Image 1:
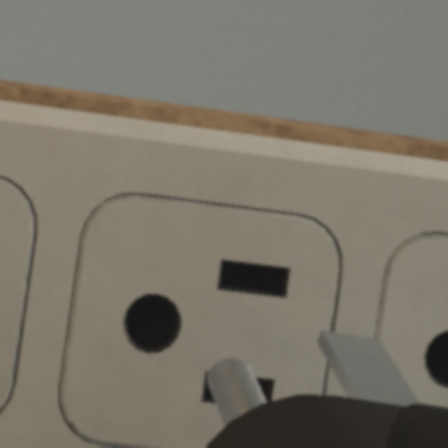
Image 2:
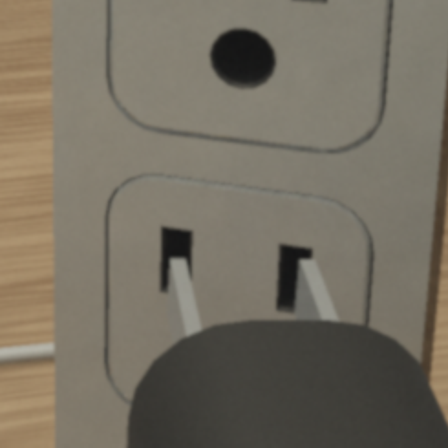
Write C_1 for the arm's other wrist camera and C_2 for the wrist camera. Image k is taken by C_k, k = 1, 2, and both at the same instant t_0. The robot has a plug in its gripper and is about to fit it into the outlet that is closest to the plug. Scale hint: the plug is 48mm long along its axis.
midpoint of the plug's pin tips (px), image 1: [282, 382]
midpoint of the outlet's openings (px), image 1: [202, 329]
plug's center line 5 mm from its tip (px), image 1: [297, 413]
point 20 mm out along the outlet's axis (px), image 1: [270, 390]
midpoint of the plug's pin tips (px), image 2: [236, 328]
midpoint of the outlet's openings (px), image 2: [232, 311]
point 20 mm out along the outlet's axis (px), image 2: [200, 429]
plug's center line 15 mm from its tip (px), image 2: [264, 431]
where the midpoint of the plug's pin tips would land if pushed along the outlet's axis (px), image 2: [251, 271]
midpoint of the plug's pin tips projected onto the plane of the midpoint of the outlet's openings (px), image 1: [245, 350]
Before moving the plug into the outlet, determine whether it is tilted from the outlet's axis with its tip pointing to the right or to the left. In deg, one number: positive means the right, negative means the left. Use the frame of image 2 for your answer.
-18
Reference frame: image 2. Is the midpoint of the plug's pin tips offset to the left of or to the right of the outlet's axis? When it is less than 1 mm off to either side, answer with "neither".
neither
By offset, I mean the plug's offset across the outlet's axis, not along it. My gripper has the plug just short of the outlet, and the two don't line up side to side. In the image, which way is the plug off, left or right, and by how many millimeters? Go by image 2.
Right, 1 mm
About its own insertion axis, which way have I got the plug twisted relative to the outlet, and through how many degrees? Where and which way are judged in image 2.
Clockwise, through 2 degrees.
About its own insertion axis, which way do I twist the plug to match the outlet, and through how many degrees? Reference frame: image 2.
Counterclockwise, through 2 degrees.
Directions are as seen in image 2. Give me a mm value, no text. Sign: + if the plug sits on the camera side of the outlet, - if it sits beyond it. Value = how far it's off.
6
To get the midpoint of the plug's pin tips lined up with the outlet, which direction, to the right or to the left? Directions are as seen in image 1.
left
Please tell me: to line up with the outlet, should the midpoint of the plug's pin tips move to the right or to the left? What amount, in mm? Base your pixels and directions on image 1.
left, 5 mm
